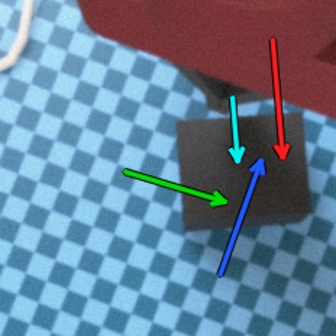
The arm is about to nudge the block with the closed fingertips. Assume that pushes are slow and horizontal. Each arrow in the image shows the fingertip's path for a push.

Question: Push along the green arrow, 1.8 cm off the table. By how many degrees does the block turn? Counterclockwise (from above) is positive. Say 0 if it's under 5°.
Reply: 14
